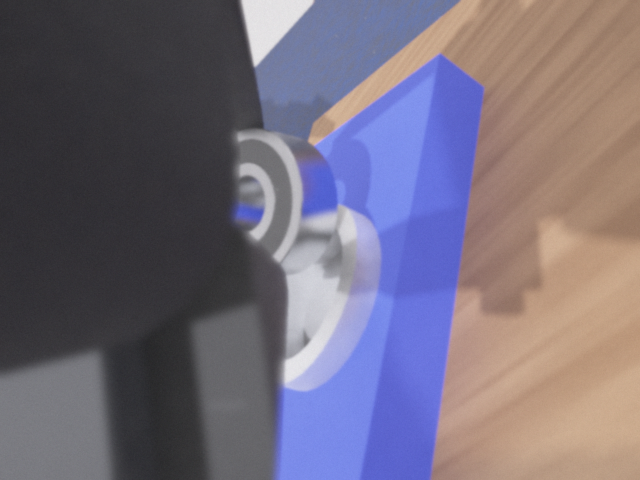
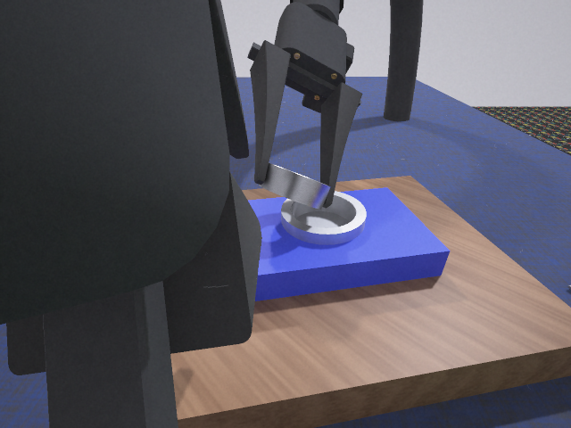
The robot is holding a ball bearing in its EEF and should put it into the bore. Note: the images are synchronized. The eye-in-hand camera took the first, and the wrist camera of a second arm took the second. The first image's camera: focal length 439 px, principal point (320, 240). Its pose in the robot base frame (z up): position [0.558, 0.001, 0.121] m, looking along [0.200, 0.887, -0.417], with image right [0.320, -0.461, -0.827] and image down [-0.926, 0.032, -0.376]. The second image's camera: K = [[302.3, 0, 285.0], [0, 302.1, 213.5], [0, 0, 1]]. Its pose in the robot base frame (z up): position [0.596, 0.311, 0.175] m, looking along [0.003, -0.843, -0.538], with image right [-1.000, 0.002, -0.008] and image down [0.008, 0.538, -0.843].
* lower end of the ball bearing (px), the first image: (282, 206)
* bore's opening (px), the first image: (299, 288)
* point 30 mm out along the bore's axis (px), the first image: (212, 254)
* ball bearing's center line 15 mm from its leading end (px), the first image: (248, 203)
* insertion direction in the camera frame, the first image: [0.83, 0.38, 0.42]
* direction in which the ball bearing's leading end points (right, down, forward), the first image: [0.63, -0.01, 0.77]
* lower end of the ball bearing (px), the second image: (290, 196)
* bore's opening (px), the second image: (323, 209)
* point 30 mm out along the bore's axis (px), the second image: (325, 170)
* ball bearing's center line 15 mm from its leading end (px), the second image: (298, 175)
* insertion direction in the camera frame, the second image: [0.01, 0.84, 0.54]
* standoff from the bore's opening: 13.1 mm
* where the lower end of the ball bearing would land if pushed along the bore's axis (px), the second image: (290, 213)
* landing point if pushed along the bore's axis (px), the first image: (316, 222)
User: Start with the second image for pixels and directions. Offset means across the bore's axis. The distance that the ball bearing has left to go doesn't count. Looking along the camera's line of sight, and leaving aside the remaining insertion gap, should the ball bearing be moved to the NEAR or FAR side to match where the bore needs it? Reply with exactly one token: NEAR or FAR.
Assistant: FAR
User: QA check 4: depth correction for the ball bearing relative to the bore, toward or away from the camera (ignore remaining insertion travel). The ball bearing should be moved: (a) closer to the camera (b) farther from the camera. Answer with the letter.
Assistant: b
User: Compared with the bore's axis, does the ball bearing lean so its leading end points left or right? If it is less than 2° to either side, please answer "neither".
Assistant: left
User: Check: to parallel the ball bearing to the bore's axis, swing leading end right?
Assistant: yes
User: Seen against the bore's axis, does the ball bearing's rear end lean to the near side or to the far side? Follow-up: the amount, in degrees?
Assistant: far side, 27°
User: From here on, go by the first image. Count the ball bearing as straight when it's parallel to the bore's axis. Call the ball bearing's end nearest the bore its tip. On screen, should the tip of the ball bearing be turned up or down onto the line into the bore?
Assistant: down
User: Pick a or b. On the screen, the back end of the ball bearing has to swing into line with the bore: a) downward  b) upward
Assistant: b
